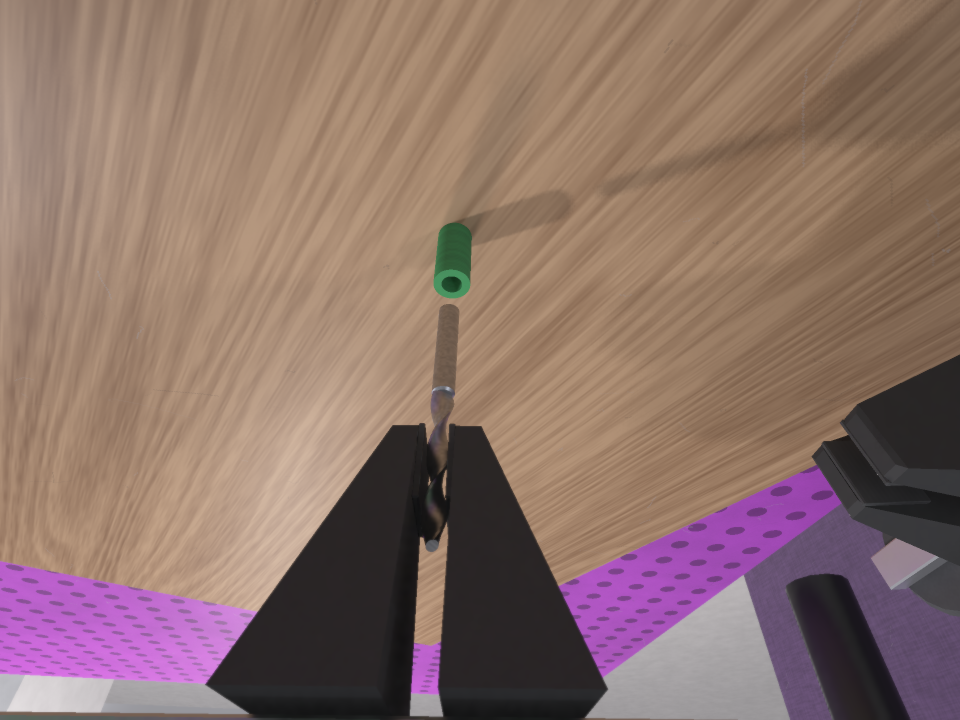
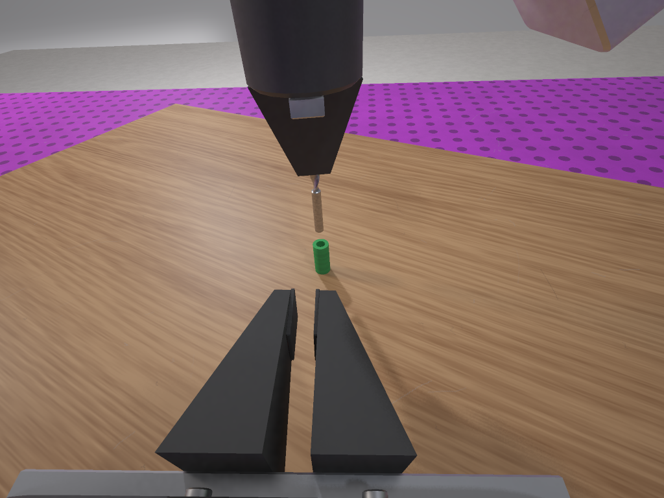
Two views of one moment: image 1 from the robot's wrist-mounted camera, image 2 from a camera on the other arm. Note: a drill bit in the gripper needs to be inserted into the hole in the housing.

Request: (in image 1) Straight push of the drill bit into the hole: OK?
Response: Yes. It's lined up and straight, so slide it straight in.
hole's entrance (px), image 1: [451, 284]
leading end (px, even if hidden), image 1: [449, 310]
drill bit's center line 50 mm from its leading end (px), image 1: [436, 480]
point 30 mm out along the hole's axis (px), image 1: [446, 365]
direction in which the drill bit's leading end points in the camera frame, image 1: [0.01, -0.73, 0.68]
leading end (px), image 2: [319, 230]
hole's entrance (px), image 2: [320, 243]
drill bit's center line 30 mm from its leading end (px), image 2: [315, 187]
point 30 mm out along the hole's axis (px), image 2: [317, 204]
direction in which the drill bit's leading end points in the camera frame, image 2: [0.04, 0.75, 0.66]
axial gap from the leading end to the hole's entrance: 10.5 mm
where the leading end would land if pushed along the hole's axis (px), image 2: [320, 243]
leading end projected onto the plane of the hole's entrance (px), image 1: [451, 284]

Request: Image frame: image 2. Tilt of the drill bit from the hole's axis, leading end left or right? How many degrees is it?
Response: 0 degrees
